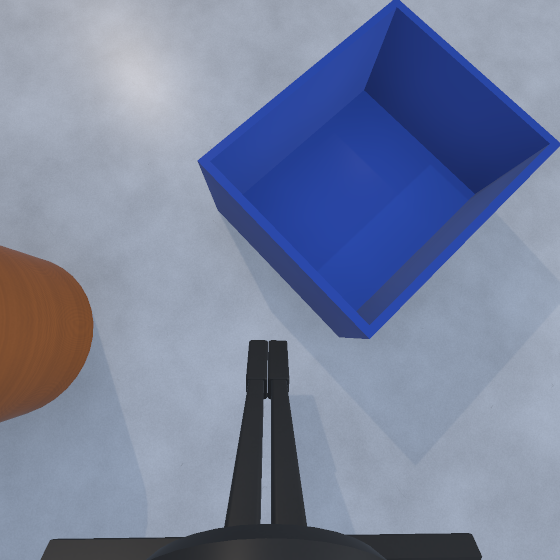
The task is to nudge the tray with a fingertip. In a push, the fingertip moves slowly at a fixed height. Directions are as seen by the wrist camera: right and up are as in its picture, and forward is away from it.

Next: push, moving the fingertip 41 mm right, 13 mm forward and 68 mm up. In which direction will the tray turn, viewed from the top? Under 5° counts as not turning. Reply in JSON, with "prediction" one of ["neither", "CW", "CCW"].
{"prediction": "neither"}

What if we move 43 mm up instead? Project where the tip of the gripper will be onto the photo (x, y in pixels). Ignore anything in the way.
[268, 266]

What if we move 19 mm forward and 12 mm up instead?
[269, 321]

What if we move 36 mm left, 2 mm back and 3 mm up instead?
[196, 346]

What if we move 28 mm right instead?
[322, 350]

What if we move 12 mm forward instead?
[268, 345]

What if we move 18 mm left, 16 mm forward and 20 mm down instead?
[236, 380]
